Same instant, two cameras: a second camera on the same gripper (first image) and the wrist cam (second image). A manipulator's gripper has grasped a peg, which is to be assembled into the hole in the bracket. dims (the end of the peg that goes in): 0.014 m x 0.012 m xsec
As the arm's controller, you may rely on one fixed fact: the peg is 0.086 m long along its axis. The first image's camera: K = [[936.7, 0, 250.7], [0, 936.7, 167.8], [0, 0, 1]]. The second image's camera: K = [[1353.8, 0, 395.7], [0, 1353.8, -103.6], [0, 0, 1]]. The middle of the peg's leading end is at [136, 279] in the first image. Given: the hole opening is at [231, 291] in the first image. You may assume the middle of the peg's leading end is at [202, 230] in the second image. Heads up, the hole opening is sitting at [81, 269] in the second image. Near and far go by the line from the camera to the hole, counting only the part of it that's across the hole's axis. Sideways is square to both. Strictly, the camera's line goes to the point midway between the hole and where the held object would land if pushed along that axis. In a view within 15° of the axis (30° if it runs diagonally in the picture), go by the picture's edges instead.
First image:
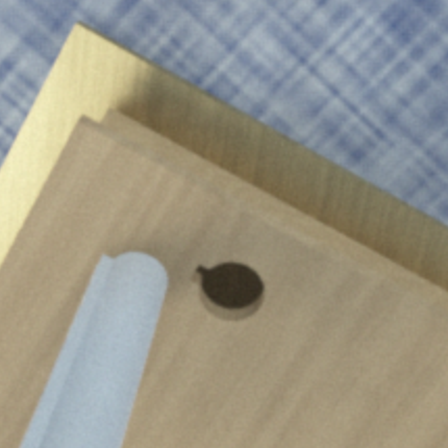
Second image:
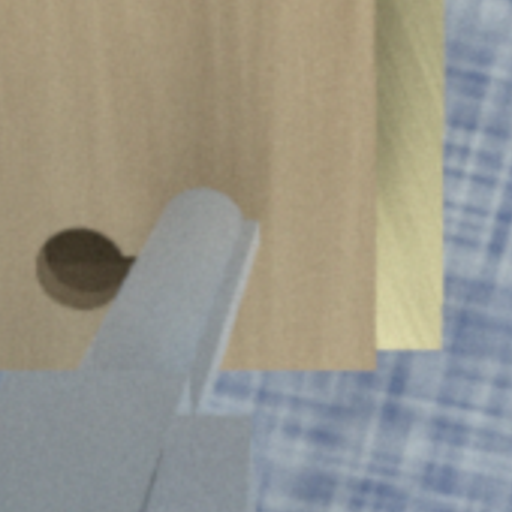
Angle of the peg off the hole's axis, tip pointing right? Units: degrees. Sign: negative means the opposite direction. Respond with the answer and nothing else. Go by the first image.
+1.8
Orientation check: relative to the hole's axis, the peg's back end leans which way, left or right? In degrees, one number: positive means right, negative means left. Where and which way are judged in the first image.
-1.8
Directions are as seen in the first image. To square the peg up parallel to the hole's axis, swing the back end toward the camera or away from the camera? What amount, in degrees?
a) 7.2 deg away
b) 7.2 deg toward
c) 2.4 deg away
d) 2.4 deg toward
b
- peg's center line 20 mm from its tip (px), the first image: [114, 342]
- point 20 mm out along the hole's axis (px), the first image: [226, 344]
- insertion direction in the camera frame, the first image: [0.02, -0.34, 0.94]
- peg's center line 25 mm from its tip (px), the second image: [169, 303]
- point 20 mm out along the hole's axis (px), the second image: [44, 348]
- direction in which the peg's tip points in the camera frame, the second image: [0.01, -0.11, 0.99]
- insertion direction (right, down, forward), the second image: [0.00, -0.23, 0.97]
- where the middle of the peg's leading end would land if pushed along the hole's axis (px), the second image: [203, 227]
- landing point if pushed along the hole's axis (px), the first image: [137, 276]
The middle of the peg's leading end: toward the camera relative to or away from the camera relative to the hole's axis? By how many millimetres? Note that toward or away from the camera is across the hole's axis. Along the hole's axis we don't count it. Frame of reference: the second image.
12.4 mm toward
